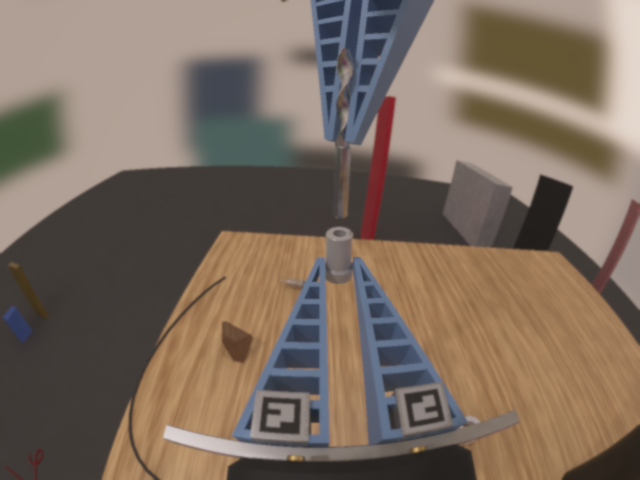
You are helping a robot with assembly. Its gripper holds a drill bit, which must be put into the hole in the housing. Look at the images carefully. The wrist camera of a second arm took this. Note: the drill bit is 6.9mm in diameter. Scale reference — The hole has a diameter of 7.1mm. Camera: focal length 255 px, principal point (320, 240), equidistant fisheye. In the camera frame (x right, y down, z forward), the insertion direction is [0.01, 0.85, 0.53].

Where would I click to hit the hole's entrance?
(339, 233)
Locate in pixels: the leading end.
(340, 215)
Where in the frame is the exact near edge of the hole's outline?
(339, 236)
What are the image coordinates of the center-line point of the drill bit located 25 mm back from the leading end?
(342, 164)
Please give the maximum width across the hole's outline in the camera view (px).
14
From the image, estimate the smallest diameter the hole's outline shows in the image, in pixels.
7
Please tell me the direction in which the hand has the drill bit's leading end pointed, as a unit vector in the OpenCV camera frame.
[-0.01, 0.85, 0.53]
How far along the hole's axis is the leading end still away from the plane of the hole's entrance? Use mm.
13 mm
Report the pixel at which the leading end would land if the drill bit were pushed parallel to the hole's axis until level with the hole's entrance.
(339, 238)
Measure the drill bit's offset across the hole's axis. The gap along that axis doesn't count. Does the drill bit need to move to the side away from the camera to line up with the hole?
Yes
